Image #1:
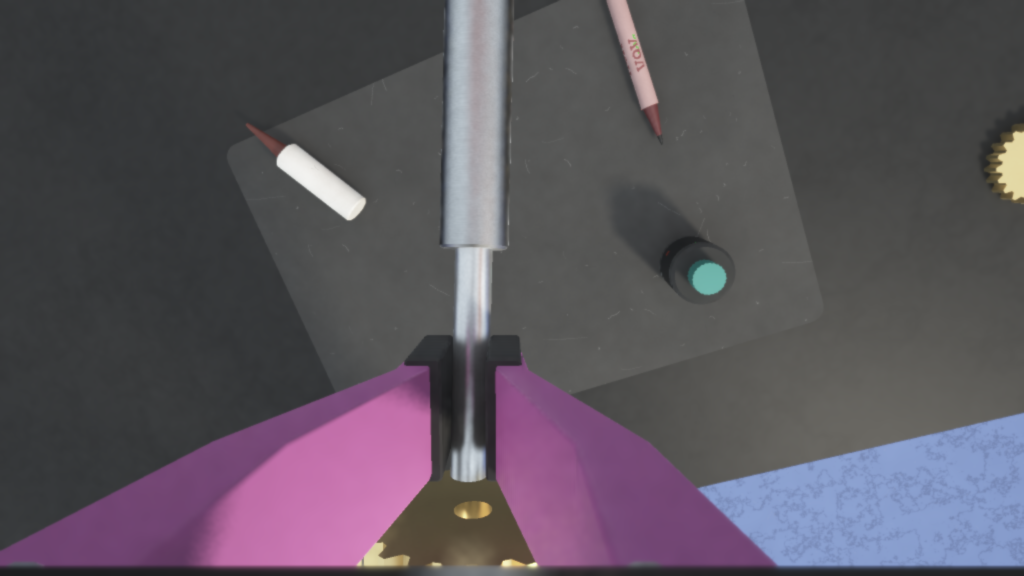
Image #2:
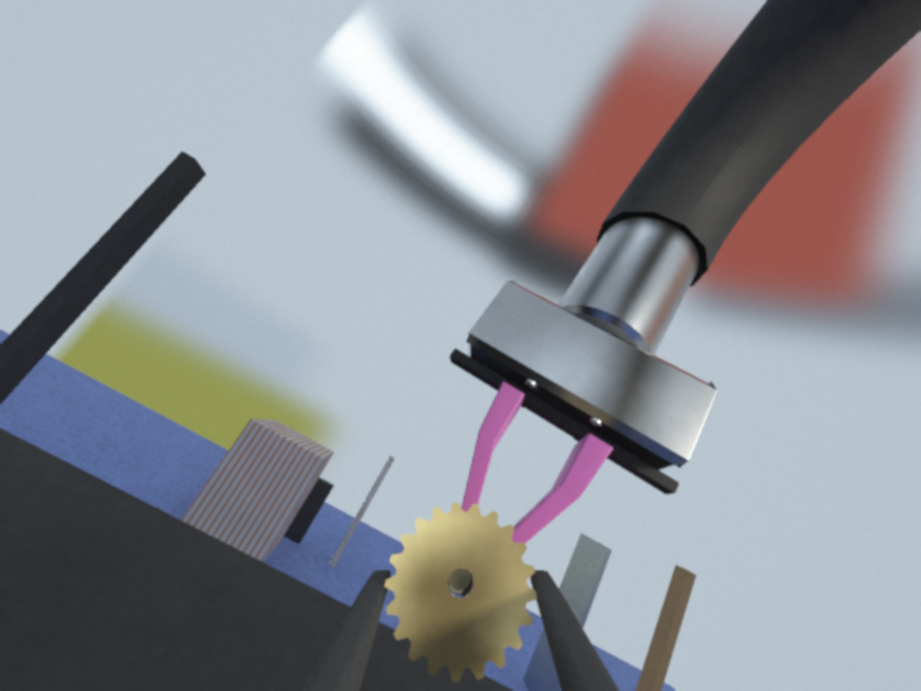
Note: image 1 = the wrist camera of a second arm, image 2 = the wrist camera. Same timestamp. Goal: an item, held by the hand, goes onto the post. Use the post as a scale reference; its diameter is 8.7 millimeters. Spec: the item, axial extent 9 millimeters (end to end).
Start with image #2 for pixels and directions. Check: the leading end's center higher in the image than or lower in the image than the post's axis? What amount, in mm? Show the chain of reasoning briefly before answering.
Leading end at (460, 582), post at (459, 577)
Gap along the axis ≈ 8.9 mm
Pushed straight on, it lands at (460, 582)
Its miss has a component of 4.8 px toward the bottom of the picture
Scale that way ≈ 3.01 px/mm
Offset = 4.8 / 3.01 = 1.6 mm
=> lower, 1.6 mm
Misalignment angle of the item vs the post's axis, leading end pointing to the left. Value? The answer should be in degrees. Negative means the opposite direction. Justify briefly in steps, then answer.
Leading end at (460, 582)
10 mm back along its center line: (461, 583)
If it were straight, that would be at (460, 582)
The difference has a component of 0.8 px to the right
At about 2.89 px/mm, that's 0.8 / 2.89 = 0.3 mm
Its tail end leans asin(0.3 / 10) = 2° that way, so its leading end points to the left
=> +2
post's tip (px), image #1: (468, 474)
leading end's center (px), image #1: (473, 509)
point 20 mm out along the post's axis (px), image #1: (466, 558)
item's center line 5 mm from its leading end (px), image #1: (473, 530)
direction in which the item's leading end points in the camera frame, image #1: [0.00, -1.00, -0.01]
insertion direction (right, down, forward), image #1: [0.02, -1.00, -0.02]
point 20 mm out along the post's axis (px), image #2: (459, 577)
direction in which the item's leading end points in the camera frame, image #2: [-0.03, 0.51, 0.86]
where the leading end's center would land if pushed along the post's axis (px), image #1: (473, 472)
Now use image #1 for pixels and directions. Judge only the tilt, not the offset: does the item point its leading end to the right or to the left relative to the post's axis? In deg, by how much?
left, 1°
